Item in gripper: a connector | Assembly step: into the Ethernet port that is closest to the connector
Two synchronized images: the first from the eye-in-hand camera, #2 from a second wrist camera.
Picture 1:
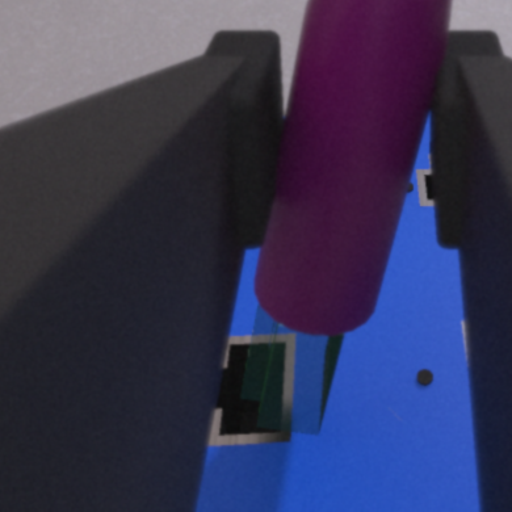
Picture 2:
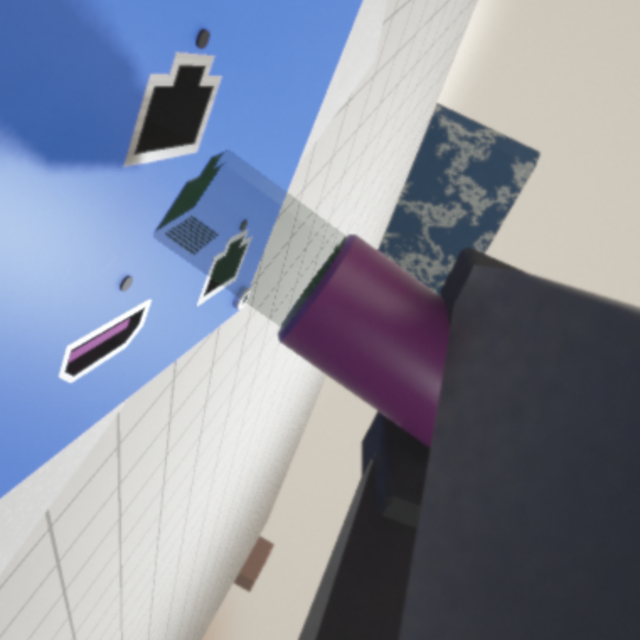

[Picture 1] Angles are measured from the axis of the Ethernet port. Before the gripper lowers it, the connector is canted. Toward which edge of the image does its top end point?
Right

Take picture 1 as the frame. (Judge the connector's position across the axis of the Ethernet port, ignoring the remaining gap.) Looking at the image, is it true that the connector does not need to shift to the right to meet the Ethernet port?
Yes

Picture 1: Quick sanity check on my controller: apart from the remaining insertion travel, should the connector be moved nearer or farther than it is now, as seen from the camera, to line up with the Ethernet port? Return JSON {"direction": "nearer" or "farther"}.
{"direction": "farther"}

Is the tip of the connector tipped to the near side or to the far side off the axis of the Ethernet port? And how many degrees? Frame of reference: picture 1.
Near side, 5.7°

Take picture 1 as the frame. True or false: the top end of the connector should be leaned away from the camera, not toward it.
False

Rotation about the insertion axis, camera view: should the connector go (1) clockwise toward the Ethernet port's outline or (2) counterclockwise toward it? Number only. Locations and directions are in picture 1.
2

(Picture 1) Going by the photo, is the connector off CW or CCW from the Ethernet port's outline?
It's off 3.1° CW.
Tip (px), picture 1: [292, 388]
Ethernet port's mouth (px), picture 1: [254, 386]
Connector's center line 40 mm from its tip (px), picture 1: [363, 81]
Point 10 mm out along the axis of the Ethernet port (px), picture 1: [245, 334]
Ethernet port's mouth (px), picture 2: [176, 117]
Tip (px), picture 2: [191, 195]
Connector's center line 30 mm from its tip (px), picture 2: [428, 366]
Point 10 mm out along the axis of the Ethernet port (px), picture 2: [259, 159]
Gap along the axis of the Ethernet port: 6.3 mm
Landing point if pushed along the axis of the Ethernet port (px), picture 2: [137, 168]
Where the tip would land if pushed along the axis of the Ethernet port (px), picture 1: [296, 420]

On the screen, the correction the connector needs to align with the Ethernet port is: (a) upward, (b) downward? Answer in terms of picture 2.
(a) upward
